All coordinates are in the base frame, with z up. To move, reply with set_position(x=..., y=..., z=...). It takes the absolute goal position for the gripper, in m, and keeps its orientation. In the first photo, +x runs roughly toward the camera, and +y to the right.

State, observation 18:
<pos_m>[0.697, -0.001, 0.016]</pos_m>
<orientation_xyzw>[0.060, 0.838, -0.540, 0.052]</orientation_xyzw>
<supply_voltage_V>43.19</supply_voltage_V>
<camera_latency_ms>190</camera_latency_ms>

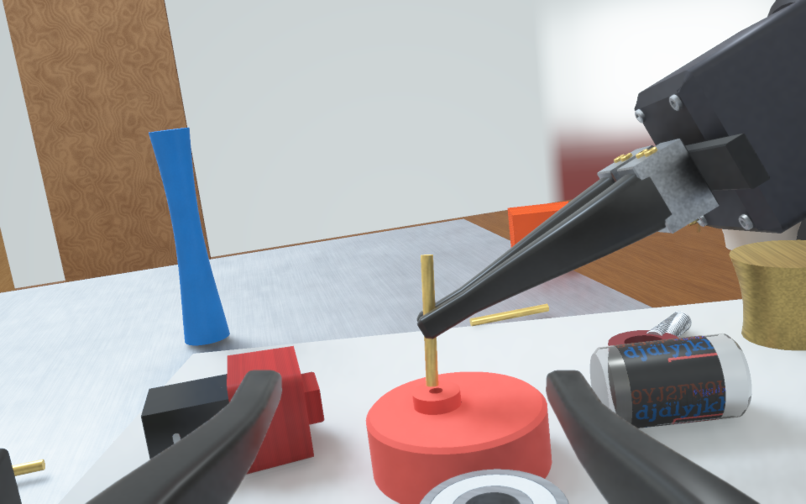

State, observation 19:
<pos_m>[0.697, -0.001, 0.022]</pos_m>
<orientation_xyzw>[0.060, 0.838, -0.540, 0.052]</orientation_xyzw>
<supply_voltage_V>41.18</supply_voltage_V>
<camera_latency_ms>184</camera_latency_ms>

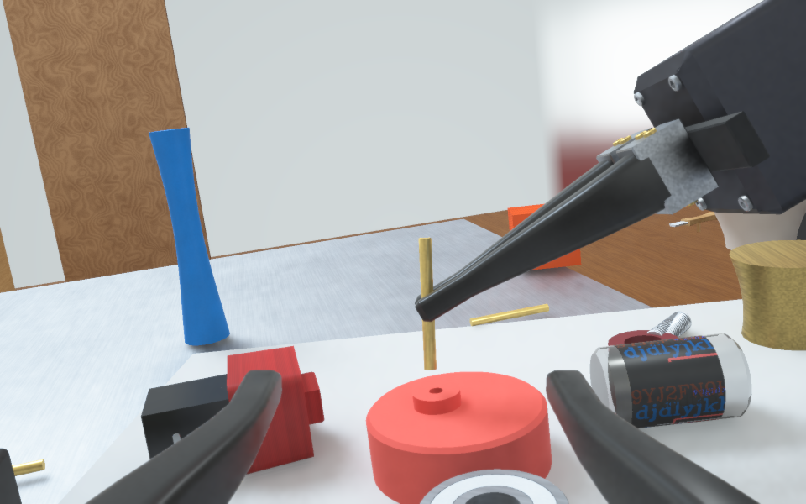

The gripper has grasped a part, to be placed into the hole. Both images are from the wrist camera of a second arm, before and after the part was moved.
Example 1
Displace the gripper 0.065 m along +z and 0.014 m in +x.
set_position(x=0.711, y=-0.001, z=0.087)

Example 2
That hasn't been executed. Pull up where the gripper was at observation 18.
[0.697, -0.001, 0.016]
